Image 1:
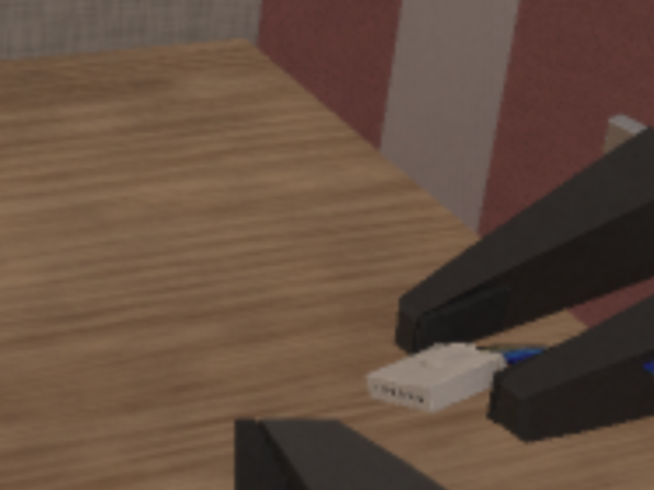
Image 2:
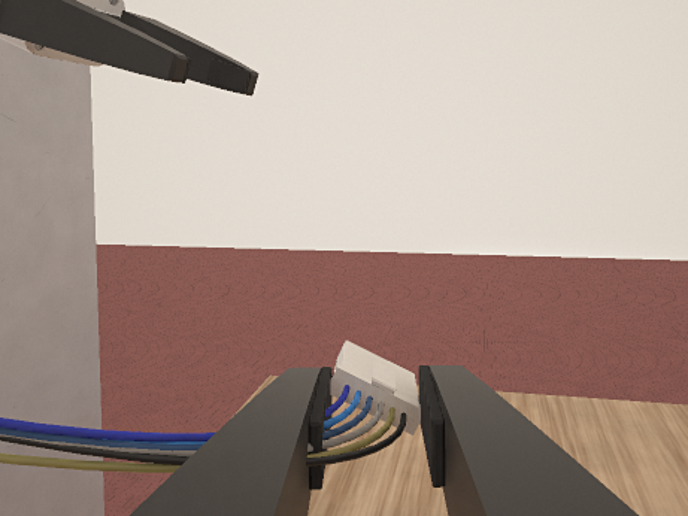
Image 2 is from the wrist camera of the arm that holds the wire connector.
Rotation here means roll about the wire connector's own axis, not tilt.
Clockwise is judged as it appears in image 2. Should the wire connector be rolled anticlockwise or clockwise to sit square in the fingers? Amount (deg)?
27° anticlockwise

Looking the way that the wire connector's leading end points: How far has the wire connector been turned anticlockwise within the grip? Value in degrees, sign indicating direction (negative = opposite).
-27

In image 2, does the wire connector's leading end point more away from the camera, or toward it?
Away

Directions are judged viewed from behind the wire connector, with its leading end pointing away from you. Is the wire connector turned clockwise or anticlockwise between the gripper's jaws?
Clockwise

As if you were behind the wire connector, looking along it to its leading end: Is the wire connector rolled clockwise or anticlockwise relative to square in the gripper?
Clockwise
